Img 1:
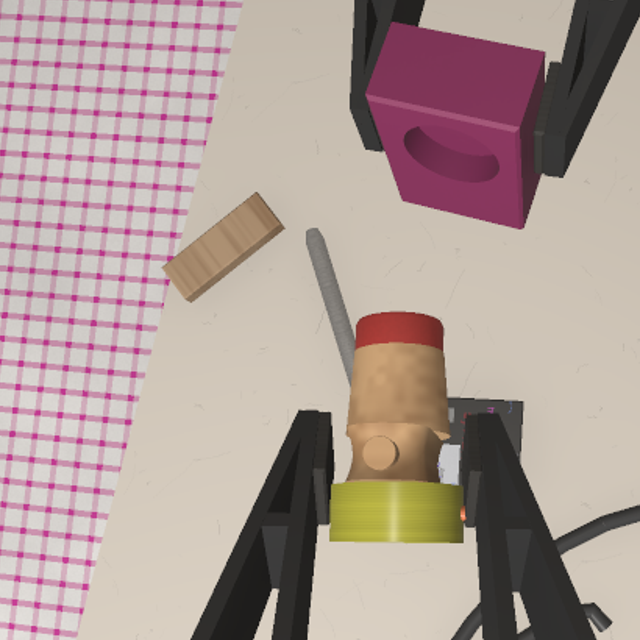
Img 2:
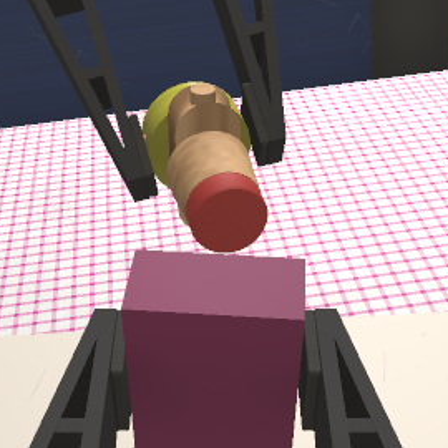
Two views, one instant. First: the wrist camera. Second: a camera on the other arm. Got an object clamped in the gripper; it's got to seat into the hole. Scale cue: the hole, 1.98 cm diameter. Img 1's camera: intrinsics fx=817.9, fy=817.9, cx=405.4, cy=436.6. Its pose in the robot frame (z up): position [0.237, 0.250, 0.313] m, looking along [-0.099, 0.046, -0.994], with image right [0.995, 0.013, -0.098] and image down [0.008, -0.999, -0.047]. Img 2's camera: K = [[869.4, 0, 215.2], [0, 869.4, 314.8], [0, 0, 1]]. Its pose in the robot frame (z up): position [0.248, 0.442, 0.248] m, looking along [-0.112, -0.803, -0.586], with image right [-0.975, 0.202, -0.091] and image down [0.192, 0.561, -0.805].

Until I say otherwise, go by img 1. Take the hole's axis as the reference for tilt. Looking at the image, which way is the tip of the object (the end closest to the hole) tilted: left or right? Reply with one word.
left
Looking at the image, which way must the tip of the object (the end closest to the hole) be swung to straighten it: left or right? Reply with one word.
right
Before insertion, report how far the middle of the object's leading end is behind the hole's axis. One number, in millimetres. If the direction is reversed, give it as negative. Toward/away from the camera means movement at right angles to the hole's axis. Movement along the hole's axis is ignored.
5.3
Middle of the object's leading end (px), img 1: [399, 323]
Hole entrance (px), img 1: [451, 155]
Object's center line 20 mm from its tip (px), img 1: [398, 423]
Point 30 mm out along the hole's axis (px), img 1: [402, 295]
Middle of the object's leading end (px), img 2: [230, 221]
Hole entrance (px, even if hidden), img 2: [216, 310]
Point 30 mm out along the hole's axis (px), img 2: [228, 213]
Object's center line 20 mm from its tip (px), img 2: [210, 175]
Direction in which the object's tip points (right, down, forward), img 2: [0.22, 0.63, -0.75]
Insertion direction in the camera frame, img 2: [-0.09, 0.68, -0.72]
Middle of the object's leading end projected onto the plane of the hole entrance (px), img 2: [217, 331]
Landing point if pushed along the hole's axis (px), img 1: [453, 169]
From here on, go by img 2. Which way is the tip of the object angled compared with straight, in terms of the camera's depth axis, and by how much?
Toward the camera, 5°
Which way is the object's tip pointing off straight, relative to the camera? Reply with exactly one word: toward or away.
toward
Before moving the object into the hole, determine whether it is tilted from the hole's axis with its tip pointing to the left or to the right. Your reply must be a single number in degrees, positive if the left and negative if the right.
-17
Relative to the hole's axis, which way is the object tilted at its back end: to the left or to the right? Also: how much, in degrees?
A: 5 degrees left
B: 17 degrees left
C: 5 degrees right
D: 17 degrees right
B
